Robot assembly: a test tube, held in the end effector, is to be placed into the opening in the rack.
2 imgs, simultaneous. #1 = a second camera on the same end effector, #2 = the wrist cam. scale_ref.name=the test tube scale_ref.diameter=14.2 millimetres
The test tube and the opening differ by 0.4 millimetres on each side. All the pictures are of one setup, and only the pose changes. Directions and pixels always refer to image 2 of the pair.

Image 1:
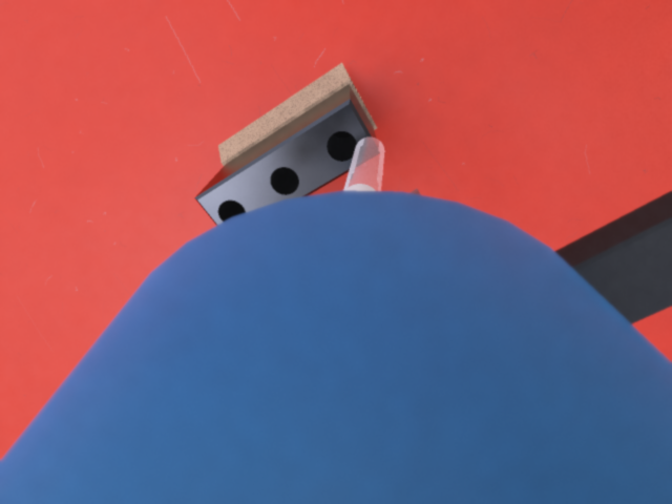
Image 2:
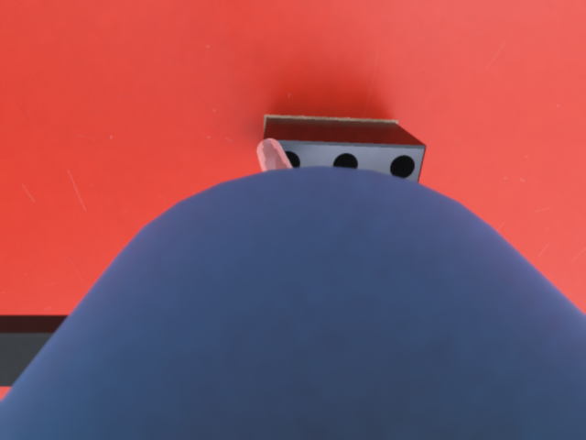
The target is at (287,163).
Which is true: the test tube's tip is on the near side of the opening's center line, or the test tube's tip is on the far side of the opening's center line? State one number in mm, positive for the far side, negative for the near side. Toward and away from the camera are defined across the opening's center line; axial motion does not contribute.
-8.5
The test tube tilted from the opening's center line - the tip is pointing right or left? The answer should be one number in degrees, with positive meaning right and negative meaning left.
-8
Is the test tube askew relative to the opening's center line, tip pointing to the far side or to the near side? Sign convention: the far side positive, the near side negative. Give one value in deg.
0
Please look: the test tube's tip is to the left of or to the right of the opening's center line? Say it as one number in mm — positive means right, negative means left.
-10.7
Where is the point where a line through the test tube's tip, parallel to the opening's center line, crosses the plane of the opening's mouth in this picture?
(269,148)

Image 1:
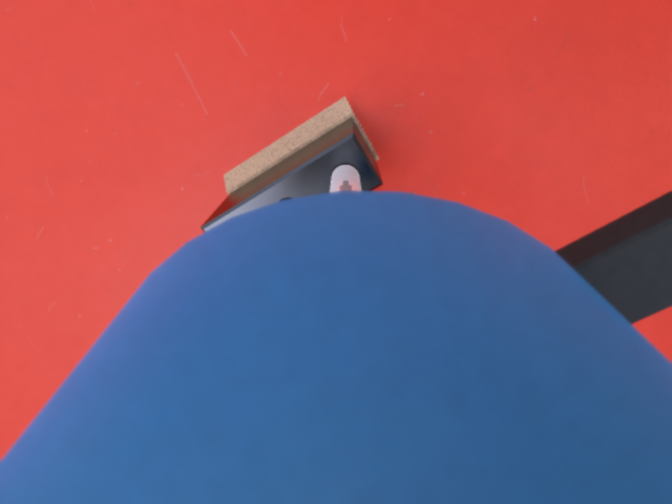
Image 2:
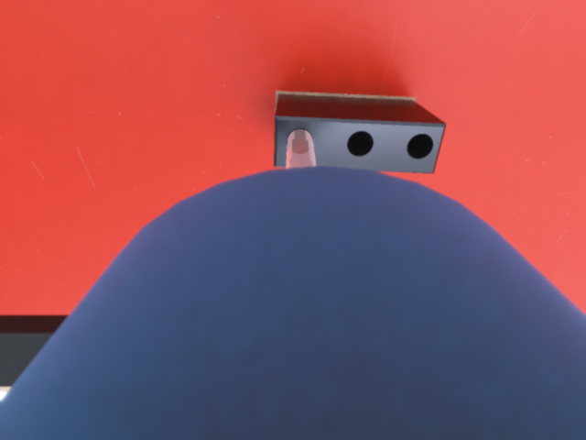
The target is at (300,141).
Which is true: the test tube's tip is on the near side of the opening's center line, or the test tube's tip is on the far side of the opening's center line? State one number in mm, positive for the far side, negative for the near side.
-0.2
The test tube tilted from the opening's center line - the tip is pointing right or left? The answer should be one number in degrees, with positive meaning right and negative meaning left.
1
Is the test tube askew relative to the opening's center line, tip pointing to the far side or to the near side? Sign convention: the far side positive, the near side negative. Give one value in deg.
0
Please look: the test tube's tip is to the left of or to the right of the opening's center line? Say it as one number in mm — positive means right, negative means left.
0.0
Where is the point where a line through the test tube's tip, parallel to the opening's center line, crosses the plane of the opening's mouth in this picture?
(300,141)

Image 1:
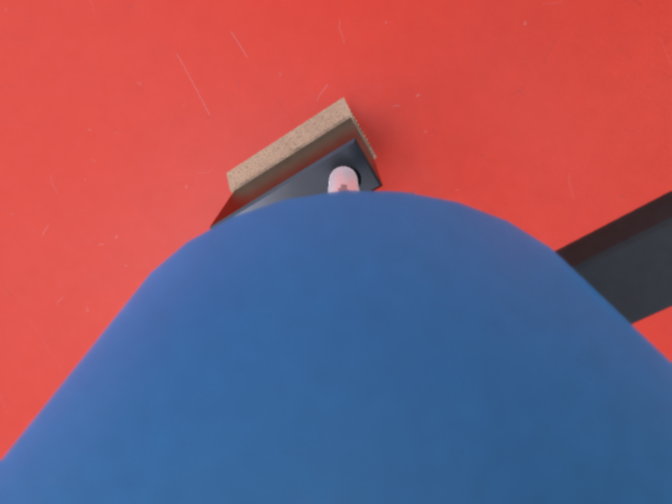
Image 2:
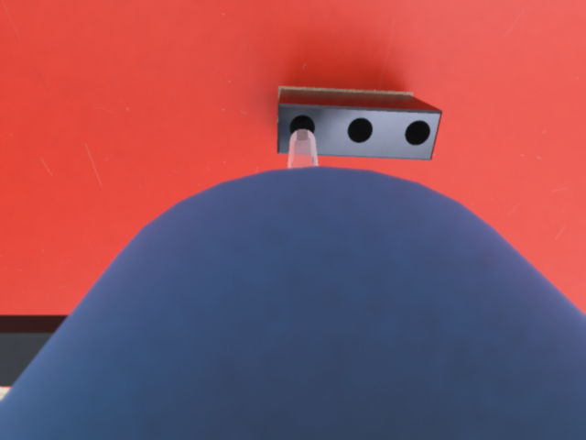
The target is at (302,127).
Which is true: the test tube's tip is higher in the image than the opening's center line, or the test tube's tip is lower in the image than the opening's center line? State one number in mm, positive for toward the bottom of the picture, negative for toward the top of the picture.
4.6
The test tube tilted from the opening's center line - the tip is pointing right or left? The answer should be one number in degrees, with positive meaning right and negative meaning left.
1
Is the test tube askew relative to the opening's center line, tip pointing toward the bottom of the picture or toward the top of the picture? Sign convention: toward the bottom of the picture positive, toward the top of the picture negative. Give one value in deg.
-3
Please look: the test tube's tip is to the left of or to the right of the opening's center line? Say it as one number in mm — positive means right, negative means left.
-0.1
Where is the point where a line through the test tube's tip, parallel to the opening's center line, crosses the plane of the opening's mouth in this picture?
(302,135)
